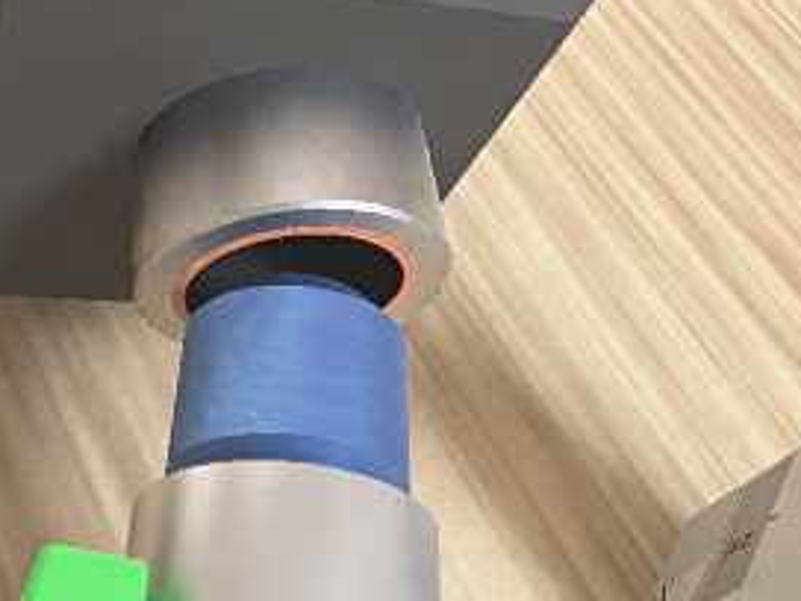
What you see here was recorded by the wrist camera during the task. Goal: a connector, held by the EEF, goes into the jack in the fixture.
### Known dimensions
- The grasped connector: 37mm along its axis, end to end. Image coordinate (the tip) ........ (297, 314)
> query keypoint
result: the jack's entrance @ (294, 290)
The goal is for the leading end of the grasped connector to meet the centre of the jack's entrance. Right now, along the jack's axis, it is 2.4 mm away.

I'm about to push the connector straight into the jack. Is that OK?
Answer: No. Tilt the connector's tail end 9° right and 4° farther from the camera, pivoting on its tip. Shift the connector 1 mm farther from the camera. Then push it straight in.
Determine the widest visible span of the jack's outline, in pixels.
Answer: 222 px
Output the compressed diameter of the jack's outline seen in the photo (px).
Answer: 104 px
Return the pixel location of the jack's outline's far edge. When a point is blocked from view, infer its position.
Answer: (300, 338)
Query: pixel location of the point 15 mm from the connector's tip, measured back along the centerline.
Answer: (283, 545)
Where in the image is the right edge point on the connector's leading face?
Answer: (374, 316)
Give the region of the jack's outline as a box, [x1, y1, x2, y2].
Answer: [184, 233, 404, 339]
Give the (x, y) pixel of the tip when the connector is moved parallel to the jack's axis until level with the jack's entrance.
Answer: (293, 282)
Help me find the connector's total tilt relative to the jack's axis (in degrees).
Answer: 10°
